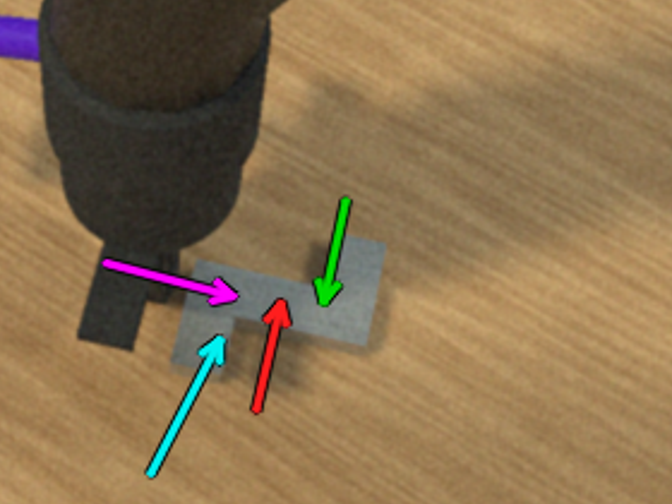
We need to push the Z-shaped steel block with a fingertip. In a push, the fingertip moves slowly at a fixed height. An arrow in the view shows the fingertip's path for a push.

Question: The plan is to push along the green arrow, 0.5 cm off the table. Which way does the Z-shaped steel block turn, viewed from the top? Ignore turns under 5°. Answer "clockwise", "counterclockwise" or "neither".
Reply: clockwise
